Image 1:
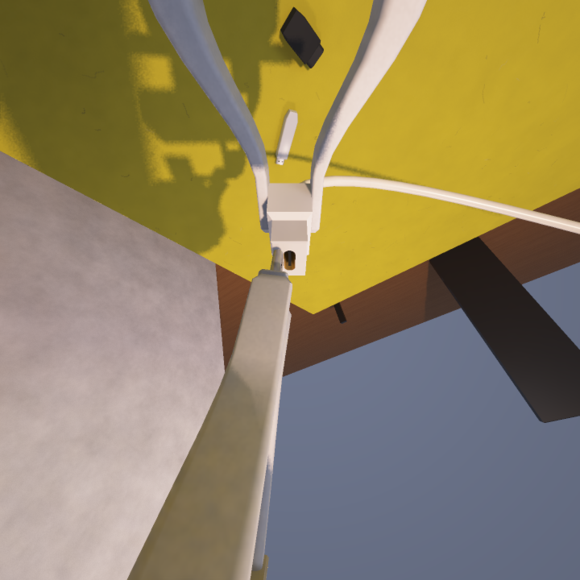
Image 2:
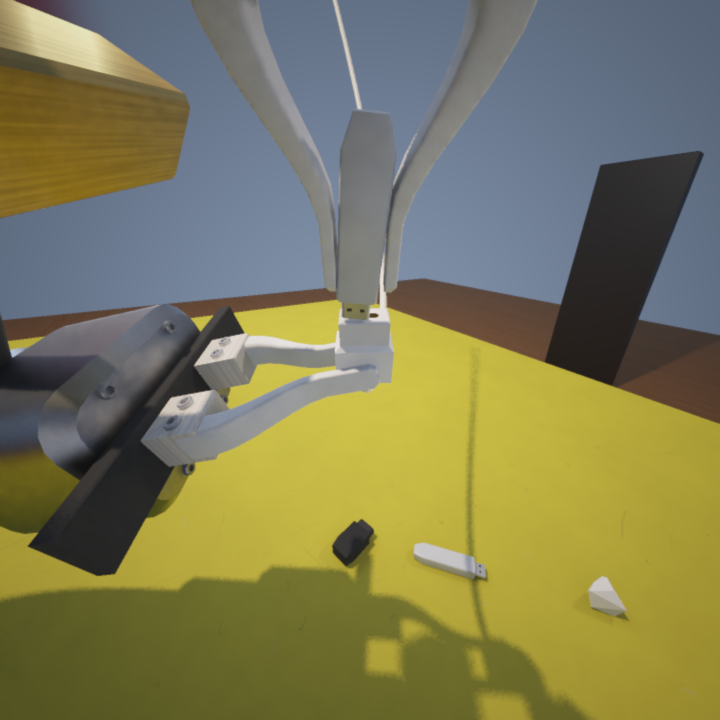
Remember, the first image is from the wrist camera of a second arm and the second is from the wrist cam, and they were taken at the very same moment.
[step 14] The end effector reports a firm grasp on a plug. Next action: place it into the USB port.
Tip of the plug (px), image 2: x=355, y=317
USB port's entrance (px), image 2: x=364, y=315
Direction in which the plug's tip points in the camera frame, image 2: [-0.09, 0.72, 0.69]

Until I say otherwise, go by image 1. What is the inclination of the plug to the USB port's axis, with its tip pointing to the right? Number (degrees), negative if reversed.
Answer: 7

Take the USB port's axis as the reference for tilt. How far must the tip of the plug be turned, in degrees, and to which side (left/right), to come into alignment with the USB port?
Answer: 7 degrees, left
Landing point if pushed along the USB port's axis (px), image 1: x=278, y=254
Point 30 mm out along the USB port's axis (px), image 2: x=365, y=207
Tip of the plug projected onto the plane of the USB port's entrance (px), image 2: x=355, y=320

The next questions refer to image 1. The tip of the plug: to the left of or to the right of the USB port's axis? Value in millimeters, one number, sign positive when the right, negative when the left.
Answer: -3

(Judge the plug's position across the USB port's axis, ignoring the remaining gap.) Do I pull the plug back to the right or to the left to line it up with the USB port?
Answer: right
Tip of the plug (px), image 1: x=278, y=257

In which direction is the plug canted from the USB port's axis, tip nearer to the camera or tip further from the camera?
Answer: Nearer

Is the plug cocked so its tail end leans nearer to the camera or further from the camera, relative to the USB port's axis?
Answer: Further
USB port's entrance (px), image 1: x=289, y=261

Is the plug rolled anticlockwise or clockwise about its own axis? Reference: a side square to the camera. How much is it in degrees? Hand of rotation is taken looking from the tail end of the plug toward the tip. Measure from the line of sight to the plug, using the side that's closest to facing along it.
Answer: 8° anticlockwise

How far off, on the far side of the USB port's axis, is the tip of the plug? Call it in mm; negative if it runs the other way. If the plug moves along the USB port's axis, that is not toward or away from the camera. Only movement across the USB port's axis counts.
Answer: -3
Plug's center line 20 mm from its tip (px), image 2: x=360, y=252
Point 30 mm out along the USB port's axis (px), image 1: x=288, y=373
